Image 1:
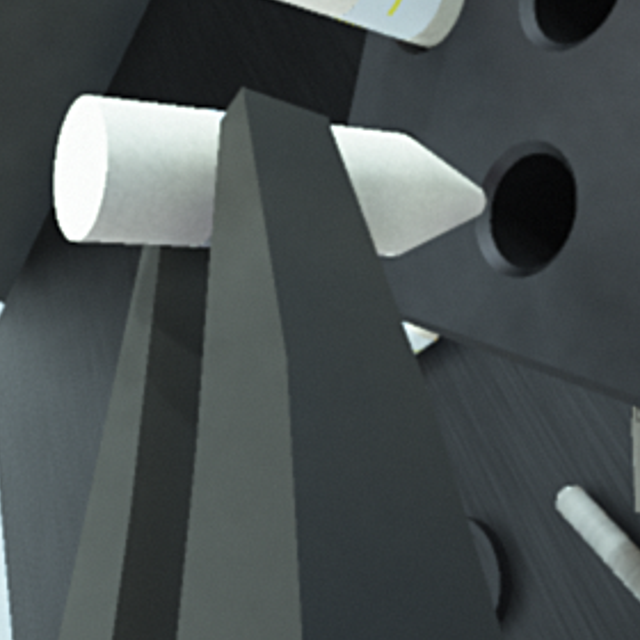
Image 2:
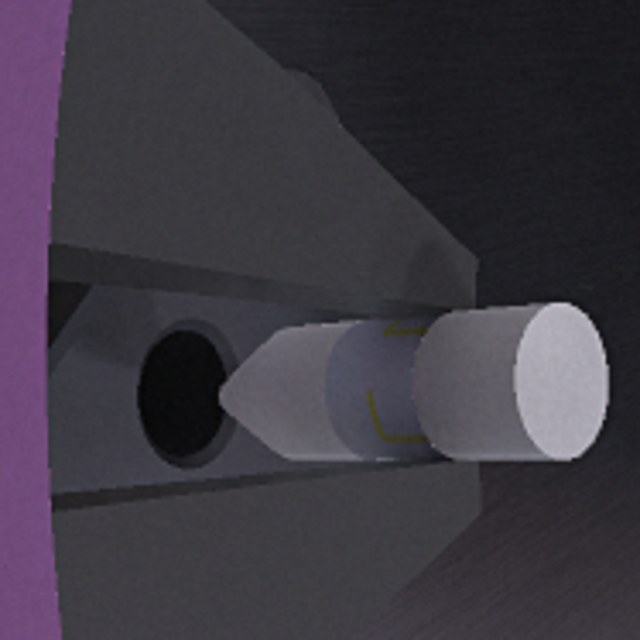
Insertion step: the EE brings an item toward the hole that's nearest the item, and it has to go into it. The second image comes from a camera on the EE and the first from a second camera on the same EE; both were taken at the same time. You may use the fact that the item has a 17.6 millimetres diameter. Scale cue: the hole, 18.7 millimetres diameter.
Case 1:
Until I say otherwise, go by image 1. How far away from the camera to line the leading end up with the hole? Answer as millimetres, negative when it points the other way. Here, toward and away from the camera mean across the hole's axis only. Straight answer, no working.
0.8
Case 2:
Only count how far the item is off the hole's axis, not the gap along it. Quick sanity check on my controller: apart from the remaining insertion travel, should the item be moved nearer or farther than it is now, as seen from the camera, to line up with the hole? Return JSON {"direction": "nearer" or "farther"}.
{"direction": "farther"}
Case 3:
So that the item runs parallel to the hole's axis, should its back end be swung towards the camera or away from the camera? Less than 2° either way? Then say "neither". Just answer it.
neither
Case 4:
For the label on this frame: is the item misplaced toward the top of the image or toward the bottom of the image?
Bottom
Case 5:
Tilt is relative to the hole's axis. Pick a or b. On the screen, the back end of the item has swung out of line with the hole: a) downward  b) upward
a
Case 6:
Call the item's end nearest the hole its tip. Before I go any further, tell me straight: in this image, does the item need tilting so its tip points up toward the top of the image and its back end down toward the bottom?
No
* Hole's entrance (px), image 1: (523, 208)
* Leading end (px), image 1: (475, 201)
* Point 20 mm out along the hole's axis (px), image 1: (425, 184)
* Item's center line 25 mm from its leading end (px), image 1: (339, 190)
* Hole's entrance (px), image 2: (191, 393)
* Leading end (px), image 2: (231, 396)
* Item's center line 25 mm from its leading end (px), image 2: (340, 391)
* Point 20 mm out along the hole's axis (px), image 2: (279, 398)
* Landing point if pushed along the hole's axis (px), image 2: (186, 394)
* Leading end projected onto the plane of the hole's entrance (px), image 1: (525, 213)
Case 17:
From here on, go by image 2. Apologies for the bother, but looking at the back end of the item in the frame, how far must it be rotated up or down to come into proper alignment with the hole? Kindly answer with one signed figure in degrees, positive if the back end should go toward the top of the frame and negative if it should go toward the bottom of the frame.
-3°
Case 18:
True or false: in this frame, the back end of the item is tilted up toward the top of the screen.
True
